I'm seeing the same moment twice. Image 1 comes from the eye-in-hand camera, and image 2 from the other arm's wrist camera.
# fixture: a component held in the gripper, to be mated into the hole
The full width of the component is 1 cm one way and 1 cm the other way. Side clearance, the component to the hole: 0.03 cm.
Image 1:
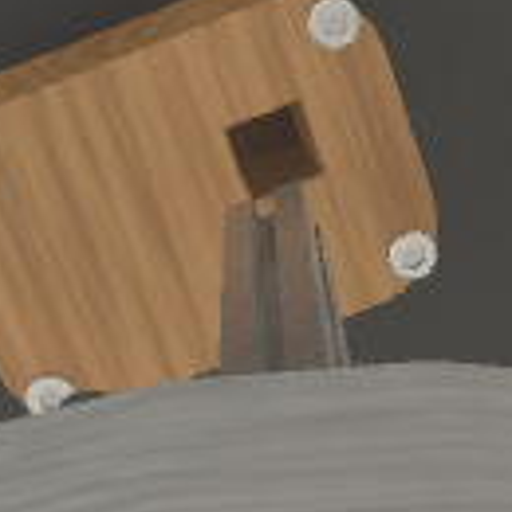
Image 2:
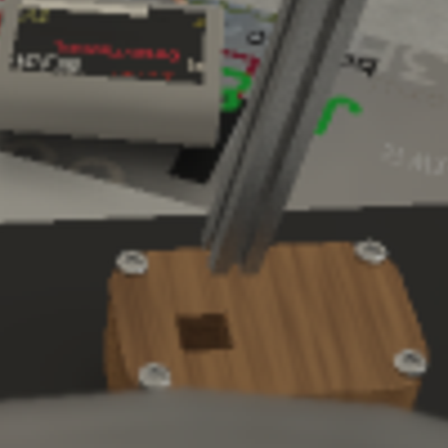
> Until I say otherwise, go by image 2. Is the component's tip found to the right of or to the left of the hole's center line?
Right
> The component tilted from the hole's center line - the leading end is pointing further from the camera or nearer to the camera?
Further
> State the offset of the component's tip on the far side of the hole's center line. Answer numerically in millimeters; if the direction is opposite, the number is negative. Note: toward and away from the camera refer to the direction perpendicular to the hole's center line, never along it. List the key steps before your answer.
Image 2: leading end at (229, 256), hole at (204, 330)
Image 1: leading end at (277, 230), hole at (276, 152)
Let g be the gap along the axis, d the offset away from image 2's camera, and s the offset to the right in image 2
s ≈ 2.7 mm
In image 2 it looks 15.6 mm out along the axis: 0.71 g + 0.7 d = 15.6
In image 1 it looks 8.0 mm out along the axis: 0.27 g + 0.83 d - 0.49 s = 8.0
Solving: g = 16.0 mm, d = 6.0 mm
So: 6.0
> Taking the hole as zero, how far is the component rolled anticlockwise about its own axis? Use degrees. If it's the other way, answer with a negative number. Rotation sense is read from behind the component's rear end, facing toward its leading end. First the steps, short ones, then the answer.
Across its leading end, its midline runs from (206, 256) to (253, 256)
Matched to the hole, that would run from (206, 255) to (253, 257)
So it's rolled about 2° anticlockwise
So: 2
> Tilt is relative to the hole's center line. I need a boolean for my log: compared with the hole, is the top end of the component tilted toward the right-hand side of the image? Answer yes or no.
yes
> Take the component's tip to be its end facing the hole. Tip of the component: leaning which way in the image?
Left
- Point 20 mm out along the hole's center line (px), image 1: (301, 188)
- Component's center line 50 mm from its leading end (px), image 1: (286, 346)
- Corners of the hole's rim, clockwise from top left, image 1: (225, 130), (300, 100), (325, 173), (252, 202)
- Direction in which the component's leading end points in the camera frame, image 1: [-0.01, -0.36, 0.93]
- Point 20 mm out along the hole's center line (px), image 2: (215, 259)
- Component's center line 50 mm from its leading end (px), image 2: (302, 57)
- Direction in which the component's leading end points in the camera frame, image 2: [-0.15, 0.56, 0.81]
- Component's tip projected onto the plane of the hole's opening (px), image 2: (220, 312)
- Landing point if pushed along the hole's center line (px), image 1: (258, 198)
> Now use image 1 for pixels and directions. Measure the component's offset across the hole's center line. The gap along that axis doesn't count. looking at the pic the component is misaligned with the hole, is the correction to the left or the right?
to the right
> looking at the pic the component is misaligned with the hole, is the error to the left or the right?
to the left
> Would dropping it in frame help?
No
